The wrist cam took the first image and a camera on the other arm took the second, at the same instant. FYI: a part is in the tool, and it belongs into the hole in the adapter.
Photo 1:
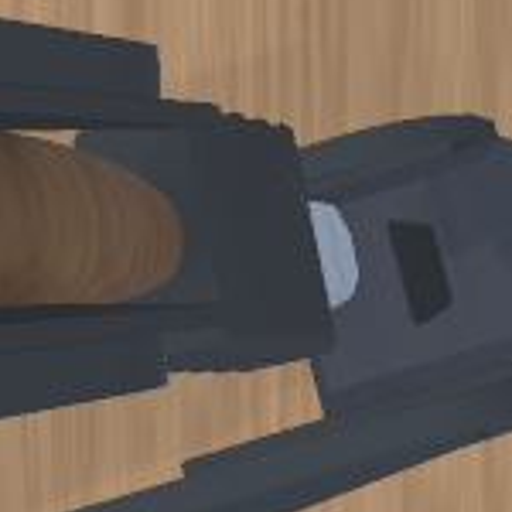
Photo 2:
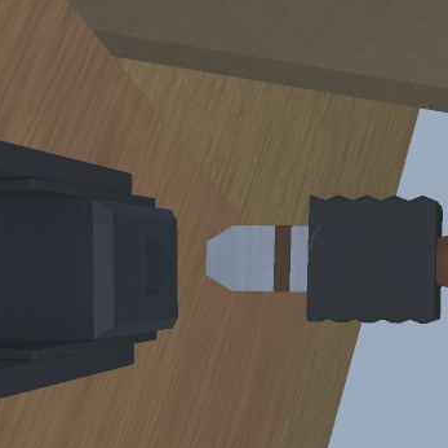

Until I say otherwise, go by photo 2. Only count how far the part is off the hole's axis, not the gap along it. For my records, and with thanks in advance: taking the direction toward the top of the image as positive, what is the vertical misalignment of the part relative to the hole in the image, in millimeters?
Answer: +1 mm
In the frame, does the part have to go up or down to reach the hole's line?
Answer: It has to go down in the frame.
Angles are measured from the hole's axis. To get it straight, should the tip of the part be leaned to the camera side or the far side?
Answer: Lean it 2° to the far side.
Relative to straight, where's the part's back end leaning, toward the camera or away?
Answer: It's leaning away from the camera.
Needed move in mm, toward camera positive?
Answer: -2 mm
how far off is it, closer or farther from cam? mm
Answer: closer, 2 mm
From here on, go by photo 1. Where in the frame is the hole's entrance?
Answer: (421, 267)
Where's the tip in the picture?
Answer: (343, 257)
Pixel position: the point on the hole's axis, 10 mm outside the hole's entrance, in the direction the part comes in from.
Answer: (373, 262)
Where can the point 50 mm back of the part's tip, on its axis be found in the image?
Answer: (24, 221)
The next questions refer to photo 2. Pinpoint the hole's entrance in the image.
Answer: (153, 266)
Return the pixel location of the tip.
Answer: (208, 258)
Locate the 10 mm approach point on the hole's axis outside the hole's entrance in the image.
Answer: (217, 266)
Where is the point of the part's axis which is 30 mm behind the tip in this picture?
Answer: (411, 260)
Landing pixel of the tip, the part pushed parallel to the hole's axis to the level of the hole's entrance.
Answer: (145, 258)
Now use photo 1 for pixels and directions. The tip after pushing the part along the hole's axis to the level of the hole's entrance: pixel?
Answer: (391, 262)
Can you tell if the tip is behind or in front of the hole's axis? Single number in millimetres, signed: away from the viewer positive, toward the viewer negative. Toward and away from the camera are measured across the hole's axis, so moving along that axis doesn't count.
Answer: +3
